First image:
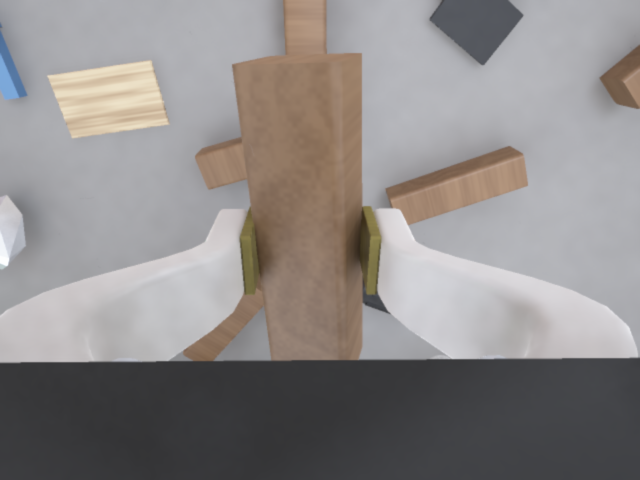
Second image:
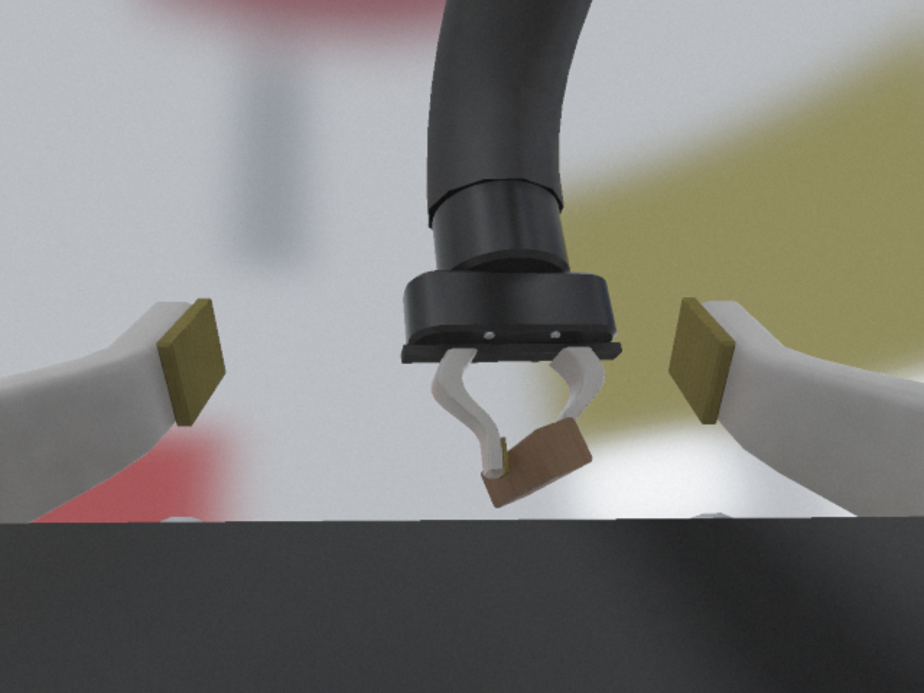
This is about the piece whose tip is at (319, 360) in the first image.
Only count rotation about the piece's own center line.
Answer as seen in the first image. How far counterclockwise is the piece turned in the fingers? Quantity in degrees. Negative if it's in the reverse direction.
-18

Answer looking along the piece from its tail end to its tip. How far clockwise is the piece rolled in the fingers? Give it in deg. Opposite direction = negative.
+18
